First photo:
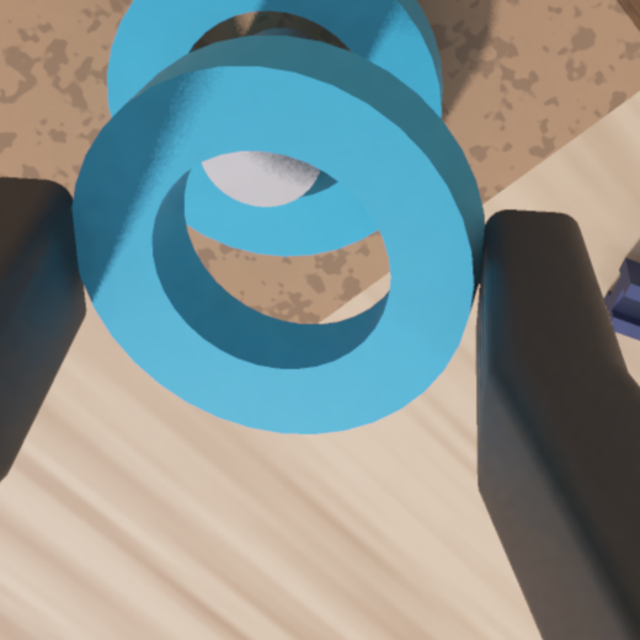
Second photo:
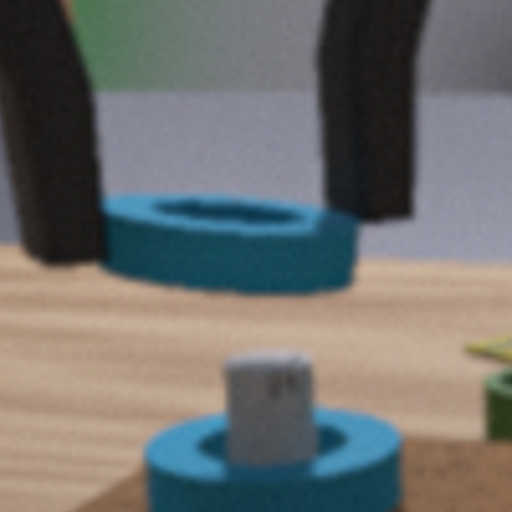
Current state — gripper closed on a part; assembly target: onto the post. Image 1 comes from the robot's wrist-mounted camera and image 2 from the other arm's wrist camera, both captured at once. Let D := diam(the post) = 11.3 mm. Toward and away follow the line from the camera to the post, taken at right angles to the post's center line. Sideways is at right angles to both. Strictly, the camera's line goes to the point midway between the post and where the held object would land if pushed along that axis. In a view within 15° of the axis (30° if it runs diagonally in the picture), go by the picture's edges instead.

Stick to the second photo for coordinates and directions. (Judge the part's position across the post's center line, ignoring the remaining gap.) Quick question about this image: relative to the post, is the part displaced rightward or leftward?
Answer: It's displaced leftward.
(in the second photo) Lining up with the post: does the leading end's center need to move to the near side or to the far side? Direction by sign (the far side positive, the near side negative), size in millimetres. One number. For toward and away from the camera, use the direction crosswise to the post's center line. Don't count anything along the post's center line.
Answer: 0
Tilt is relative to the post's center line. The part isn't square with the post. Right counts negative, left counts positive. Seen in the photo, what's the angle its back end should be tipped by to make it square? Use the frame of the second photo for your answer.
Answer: 8°
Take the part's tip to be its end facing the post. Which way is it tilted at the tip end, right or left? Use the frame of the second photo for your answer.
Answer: left
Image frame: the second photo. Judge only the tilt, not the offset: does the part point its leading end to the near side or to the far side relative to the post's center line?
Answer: Near side
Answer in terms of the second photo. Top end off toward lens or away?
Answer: away
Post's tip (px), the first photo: [260, 150]
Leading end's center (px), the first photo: [295, 224]
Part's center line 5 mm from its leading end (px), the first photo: [279, 250]
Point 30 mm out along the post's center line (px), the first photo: [201, 313]
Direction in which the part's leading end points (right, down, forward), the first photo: [0.12, -0.53, 0.84]
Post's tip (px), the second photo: [268, 361]
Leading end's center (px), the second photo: [224, 273]
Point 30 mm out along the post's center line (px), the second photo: [255, 125]
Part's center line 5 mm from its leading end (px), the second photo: [227, 233]
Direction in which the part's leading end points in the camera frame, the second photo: [-0.08, 0.97, 0.23]
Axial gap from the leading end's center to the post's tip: 12 mm
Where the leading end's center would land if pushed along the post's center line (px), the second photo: [229, 364]
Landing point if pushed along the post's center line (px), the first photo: [310, 169]
